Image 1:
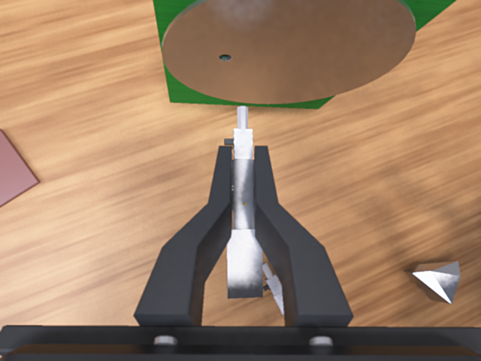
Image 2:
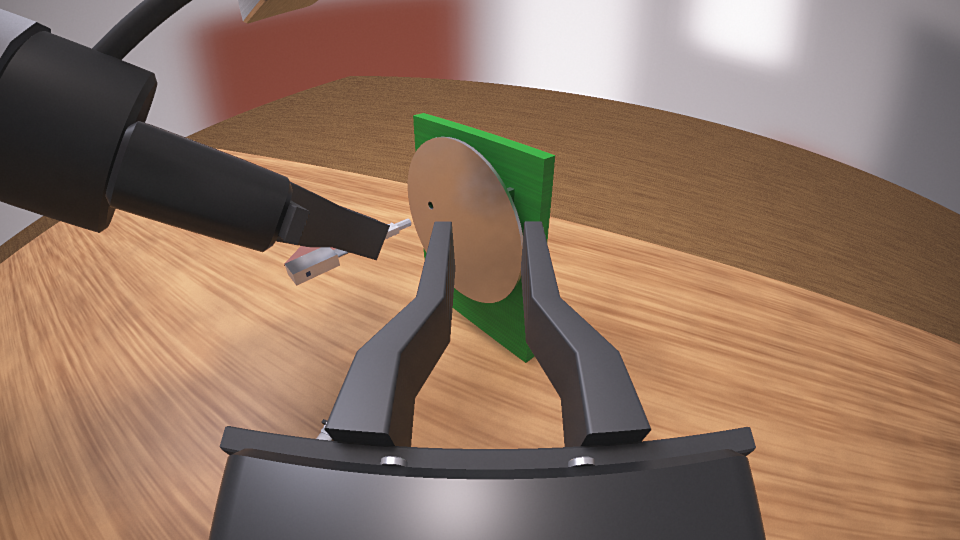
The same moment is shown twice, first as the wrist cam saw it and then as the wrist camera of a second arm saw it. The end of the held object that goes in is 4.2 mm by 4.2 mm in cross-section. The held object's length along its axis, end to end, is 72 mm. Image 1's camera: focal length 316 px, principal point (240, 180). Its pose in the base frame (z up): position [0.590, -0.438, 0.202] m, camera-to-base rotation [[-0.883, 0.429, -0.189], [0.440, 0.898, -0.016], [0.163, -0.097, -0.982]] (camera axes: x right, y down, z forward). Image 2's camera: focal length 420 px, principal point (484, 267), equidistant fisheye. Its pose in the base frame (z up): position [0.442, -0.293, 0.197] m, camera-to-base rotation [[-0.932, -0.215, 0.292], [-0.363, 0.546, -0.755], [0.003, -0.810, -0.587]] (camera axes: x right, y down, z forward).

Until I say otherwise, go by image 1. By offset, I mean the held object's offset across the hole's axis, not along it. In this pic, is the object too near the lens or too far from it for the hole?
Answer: Too far

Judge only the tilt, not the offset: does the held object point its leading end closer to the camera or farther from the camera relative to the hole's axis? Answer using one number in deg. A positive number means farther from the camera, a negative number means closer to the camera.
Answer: 0
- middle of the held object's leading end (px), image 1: (242, 107)
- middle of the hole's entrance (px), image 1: (225, 57)
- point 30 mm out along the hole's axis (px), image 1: (225, 131)
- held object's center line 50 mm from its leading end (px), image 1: (243, 235)
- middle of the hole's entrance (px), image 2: (430, 205)
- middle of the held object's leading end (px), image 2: (409, 222)
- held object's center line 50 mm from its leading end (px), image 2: (329, 256)
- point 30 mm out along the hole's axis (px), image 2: (387, 223)
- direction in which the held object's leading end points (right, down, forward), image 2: [0.73, -0.40, 0.55]
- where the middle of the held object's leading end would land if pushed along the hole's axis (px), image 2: (437, 210)
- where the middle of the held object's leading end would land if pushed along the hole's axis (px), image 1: (241, 59)

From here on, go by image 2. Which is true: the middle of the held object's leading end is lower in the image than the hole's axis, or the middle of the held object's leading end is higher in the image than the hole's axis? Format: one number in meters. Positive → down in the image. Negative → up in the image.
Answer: 0.004

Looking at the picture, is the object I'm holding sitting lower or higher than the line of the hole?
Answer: lower
